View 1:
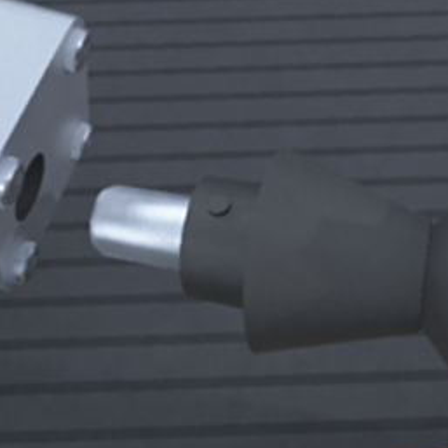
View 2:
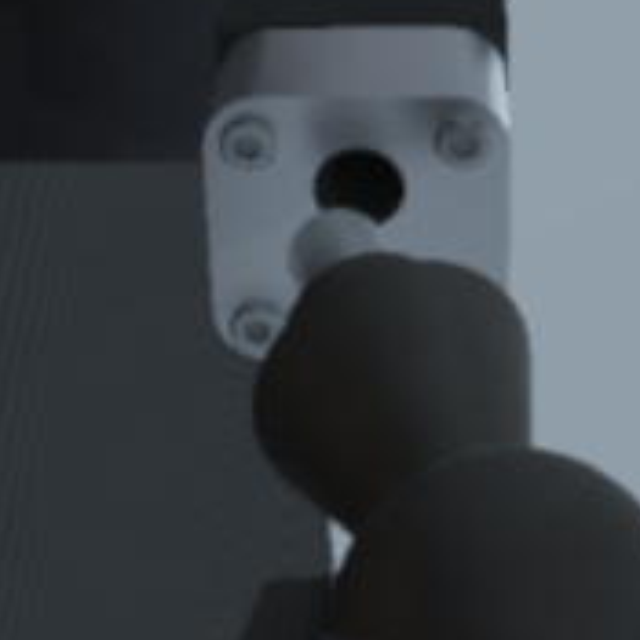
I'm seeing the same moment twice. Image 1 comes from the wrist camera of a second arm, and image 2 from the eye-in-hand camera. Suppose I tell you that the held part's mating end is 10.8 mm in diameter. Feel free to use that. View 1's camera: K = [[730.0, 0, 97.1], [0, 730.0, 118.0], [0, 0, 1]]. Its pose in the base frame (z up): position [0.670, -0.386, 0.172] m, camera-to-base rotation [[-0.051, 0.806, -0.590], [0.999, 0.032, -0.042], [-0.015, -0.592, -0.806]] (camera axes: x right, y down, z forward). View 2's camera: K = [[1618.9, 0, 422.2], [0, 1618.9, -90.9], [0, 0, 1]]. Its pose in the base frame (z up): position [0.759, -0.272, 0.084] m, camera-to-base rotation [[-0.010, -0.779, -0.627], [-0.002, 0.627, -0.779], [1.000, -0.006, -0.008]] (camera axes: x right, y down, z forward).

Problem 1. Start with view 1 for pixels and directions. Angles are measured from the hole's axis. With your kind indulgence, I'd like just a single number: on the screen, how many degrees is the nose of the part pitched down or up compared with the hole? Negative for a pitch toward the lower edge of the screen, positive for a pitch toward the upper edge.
-7.4°
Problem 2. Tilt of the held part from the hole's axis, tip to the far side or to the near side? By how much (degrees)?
Far side, 15.4 degrees
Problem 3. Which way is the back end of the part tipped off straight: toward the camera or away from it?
The back end is tipped toward the camera.
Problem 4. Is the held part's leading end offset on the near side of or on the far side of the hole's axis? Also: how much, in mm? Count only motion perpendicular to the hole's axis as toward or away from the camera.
Far side, 2.3 mm
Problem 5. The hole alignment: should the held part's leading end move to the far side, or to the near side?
Near side
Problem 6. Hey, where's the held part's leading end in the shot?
[104, 219]
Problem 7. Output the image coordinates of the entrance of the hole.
[30, 187]
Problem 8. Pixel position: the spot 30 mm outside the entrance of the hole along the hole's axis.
[219, 249]
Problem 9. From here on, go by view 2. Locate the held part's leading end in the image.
[331, 246]
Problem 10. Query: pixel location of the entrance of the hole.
[359, 189]
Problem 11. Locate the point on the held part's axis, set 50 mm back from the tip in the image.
[473, 558]
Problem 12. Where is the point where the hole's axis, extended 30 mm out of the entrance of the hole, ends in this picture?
[346, 342]
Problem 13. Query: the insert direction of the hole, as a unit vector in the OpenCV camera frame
[0.01, -0.36, 0.93]
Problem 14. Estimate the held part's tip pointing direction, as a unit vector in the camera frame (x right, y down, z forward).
[-0.29, -0.34, 0.90]
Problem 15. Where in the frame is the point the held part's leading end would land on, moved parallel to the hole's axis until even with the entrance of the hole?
[337, 189]
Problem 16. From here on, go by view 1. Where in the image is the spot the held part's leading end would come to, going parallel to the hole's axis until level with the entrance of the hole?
[32, 195]
